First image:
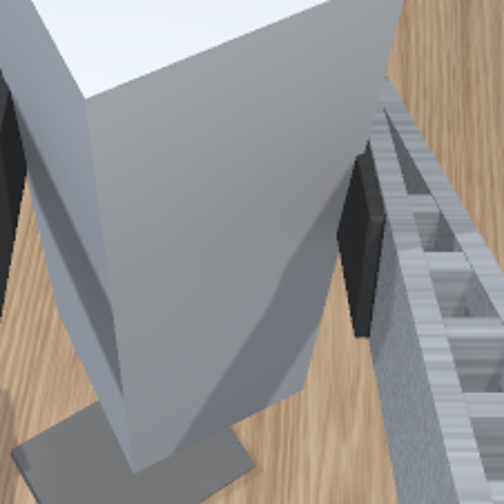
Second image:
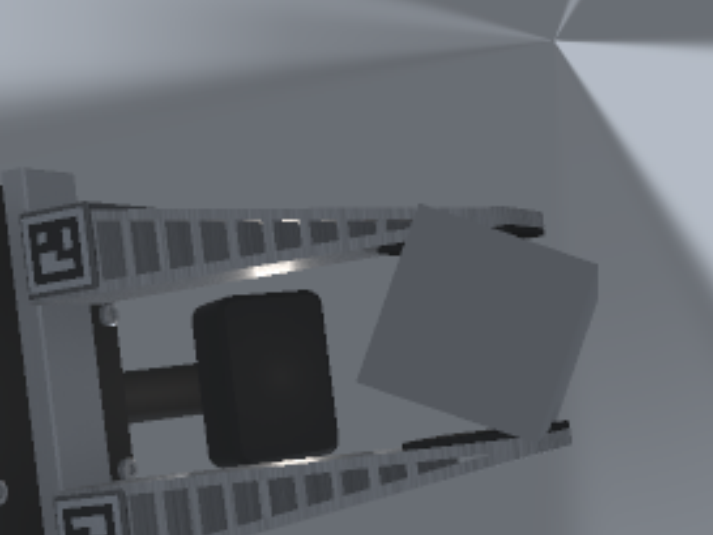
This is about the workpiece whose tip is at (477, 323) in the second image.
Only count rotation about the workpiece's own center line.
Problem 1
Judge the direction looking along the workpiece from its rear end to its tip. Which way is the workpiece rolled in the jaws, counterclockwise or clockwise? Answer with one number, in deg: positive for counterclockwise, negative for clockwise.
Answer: 26

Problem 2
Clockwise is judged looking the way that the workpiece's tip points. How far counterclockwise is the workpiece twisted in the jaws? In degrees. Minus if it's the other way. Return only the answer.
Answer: 26

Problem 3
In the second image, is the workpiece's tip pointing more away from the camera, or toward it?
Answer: Toward

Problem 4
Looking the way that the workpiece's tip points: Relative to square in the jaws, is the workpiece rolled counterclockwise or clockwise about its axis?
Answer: Counterclockwise
